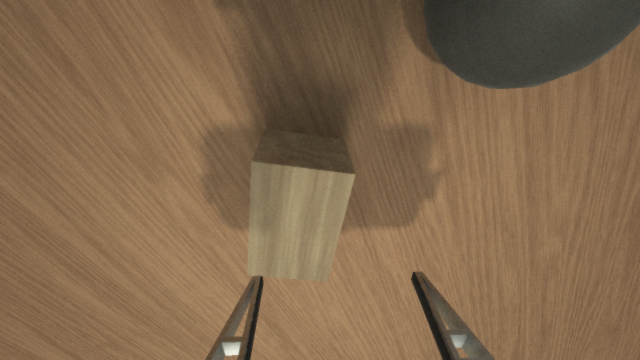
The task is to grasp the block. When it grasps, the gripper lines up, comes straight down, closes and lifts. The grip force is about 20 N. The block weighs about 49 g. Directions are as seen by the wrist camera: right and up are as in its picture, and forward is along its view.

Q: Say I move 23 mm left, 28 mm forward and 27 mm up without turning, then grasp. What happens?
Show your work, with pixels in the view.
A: Open fingertips: [229, 204] and [347, 202]
Their height above the table: 12 mm
Way in: clear.
The fingers overlap it by 23 mm from their tips.
Width at the pads: 39 mm
Once gripped, the pads press on it about 10° from head-on.
Weight: about 49 g
Center of mass: [296, 206], 2 mm horizontally from the middle of where it's gripped
The pads can hold that.
Answer: It's held firmly, and lifts cleanly.

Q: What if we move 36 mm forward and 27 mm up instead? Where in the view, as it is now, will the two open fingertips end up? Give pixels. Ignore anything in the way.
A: [277, 203] and [388, 201]
